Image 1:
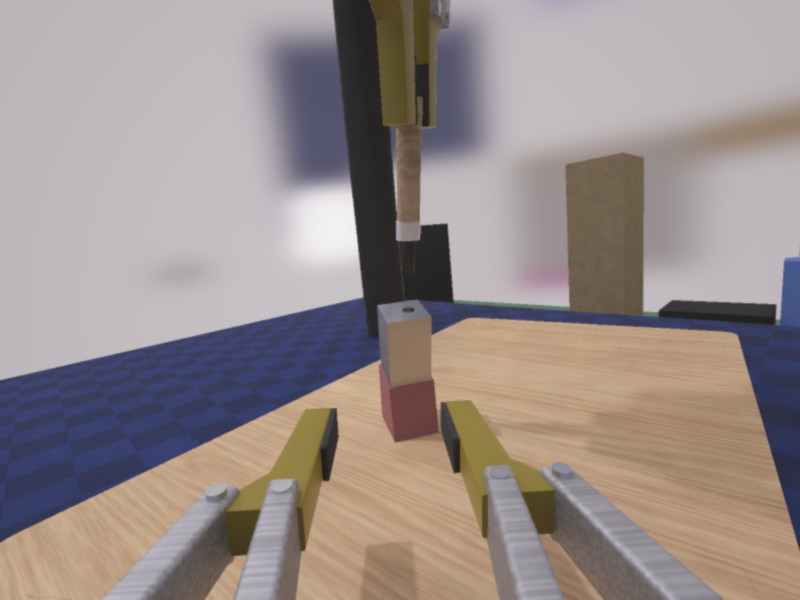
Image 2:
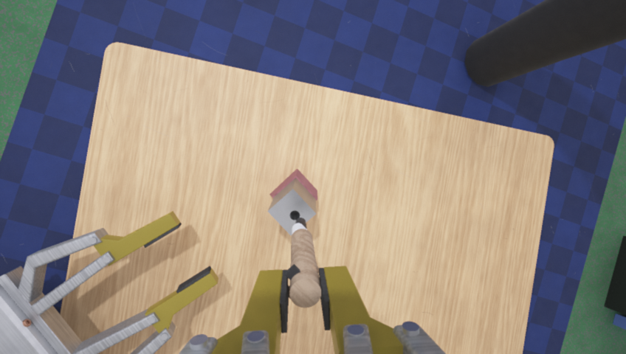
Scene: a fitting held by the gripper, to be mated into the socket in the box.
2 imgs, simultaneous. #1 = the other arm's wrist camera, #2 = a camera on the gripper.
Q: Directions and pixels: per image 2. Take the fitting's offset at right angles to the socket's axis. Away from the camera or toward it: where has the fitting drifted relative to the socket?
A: Toward it
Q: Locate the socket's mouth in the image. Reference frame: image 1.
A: [408, 309]
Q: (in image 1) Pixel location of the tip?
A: [408, 271]
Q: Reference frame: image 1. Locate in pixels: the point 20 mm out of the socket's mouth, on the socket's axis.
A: [407, 274]
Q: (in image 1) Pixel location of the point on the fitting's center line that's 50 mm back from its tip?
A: [408, 171]
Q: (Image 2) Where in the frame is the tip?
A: [300, 222]
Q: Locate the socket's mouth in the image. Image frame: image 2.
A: [294, 215]
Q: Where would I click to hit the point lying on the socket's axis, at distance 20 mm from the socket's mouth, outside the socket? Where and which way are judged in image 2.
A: [293, 225]
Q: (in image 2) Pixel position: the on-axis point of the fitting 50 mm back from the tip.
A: [303, 257]
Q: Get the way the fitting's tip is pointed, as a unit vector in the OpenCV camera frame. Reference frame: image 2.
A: [-0.06, -0.20, 0.98]
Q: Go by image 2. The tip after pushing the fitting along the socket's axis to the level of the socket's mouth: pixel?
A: [301, 212]
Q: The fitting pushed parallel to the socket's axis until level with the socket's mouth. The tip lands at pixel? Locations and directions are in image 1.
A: [409, 306]
